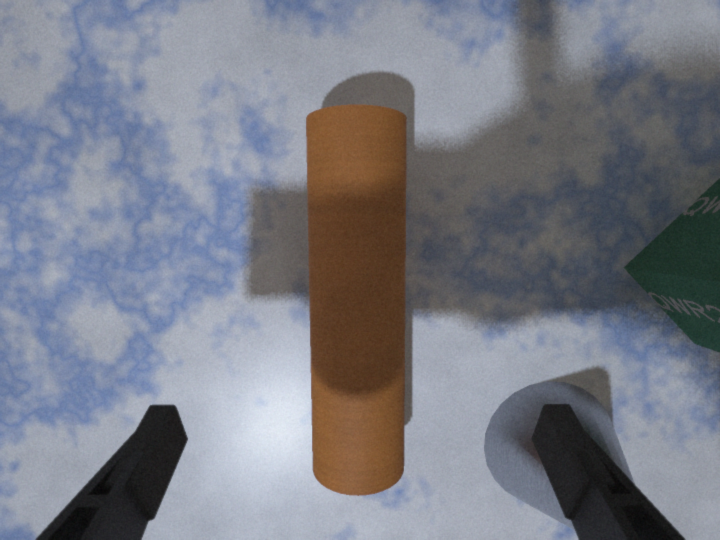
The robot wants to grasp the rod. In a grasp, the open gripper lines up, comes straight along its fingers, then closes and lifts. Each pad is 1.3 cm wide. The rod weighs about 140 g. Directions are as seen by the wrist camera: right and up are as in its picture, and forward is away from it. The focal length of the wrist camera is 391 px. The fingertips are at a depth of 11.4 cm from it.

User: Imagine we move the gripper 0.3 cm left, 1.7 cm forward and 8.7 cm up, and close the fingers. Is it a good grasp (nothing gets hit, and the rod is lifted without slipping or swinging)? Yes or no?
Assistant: No

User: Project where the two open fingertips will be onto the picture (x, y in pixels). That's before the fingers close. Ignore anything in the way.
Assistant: (198, 142) and (505, 142)

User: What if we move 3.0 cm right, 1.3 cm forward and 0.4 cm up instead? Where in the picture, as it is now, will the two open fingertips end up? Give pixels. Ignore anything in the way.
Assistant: (295, 395) and (611, 395)

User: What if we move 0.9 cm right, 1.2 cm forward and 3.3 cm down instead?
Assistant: (227, 511) and (547, 510)

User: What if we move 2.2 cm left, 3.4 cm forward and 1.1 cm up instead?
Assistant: (164, 358) and (436, 358)

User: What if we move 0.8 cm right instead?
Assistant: (211, 422) and (564, 421)
